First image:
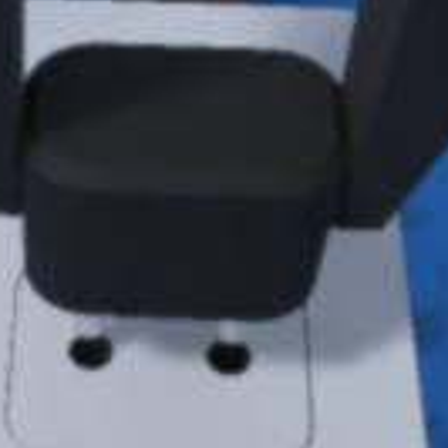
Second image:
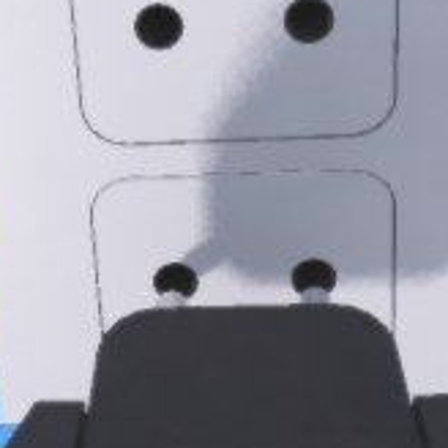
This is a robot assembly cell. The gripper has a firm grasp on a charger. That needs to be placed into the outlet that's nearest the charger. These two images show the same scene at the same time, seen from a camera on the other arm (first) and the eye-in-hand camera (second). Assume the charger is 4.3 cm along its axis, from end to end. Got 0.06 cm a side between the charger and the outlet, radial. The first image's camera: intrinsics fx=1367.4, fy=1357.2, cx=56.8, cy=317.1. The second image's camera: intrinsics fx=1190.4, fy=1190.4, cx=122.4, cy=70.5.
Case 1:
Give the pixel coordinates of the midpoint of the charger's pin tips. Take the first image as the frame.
(160, 328)
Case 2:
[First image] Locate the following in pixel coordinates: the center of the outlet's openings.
(159, 354)
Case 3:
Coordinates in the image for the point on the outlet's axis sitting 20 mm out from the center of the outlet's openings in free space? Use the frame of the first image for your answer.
(169, 267)
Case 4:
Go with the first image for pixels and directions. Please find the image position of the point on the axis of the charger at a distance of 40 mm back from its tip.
(183, 126)
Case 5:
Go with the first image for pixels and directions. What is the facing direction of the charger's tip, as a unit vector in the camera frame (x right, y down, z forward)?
[0.00, 0.57, 0.82]
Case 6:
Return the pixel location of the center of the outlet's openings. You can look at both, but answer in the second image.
(244, 280)
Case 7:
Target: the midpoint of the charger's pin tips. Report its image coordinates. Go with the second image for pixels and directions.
(243, 301)
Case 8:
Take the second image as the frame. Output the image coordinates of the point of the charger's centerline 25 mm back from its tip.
(248, 420)
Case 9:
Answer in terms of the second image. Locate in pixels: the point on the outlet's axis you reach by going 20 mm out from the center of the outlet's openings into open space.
(248, 366)
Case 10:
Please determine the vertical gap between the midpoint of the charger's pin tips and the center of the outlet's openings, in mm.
5.8 mm
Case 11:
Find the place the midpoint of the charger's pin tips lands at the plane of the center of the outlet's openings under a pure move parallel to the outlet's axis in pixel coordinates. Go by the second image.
(242, 278)
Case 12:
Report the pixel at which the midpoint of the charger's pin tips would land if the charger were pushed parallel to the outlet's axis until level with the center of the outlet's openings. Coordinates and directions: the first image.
(157, 352)
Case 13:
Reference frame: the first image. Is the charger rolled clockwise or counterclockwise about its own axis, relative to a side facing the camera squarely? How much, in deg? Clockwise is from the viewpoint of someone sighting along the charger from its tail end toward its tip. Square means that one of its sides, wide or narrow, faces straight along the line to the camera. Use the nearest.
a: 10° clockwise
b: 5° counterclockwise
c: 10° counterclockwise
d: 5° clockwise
b
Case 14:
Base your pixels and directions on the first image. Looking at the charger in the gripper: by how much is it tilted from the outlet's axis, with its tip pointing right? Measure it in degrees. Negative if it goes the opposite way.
0
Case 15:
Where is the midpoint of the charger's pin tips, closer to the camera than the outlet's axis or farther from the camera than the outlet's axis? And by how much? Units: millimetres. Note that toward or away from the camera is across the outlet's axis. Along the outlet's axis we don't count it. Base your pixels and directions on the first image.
Farther, 0.3 mm
